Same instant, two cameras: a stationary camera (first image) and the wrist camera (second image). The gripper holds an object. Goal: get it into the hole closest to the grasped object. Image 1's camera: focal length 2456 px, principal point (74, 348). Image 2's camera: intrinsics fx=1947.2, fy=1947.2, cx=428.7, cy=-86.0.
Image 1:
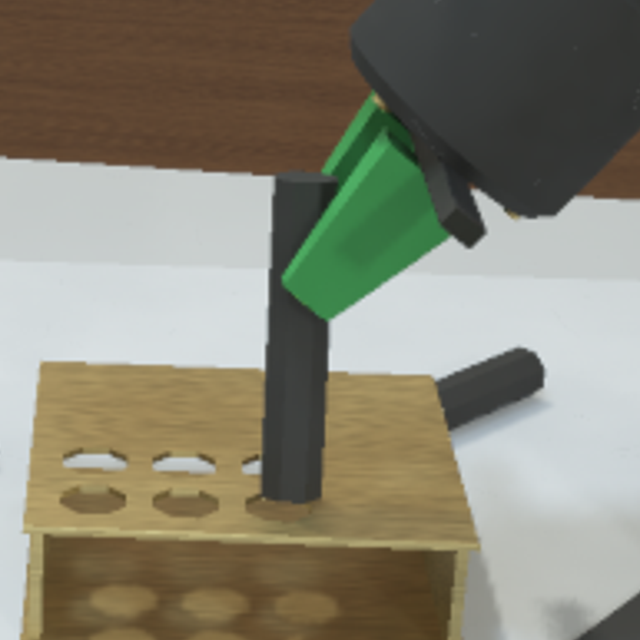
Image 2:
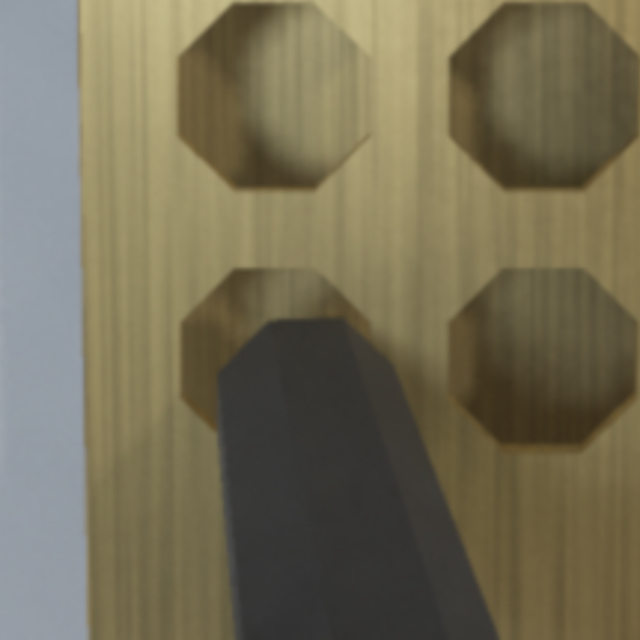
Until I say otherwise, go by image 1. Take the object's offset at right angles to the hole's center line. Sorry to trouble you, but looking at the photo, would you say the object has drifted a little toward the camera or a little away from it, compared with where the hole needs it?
away
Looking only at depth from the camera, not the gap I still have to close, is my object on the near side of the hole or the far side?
It's on the far side.
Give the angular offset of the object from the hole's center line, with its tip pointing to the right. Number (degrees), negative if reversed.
1
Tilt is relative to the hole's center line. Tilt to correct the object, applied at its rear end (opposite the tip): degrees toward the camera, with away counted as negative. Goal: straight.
8°
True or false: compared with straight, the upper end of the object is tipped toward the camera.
False
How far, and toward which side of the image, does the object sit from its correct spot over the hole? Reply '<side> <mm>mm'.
right 3mm
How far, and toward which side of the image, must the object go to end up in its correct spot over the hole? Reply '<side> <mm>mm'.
left 3mm
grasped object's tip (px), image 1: (290, 493)
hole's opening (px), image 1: (278, 506)
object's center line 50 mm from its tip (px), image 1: (299, 296)
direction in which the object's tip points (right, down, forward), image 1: [-0.02, 0.97, 0.25]
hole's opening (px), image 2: (275, 360)
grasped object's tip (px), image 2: (306, 404)
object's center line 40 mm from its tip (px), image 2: (353, 610)
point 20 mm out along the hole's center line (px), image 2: (254, 445)
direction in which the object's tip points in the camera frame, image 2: [-0.14, -0.08, 0.99]
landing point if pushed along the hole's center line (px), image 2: (308, 395)
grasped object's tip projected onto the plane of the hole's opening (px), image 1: (289, 502)
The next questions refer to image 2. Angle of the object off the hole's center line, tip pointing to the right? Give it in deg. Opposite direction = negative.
-8
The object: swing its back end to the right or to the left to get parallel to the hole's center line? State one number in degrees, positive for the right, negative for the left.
-8
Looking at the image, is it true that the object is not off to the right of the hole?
No
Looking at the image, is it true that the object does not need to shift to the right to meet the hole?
Yes
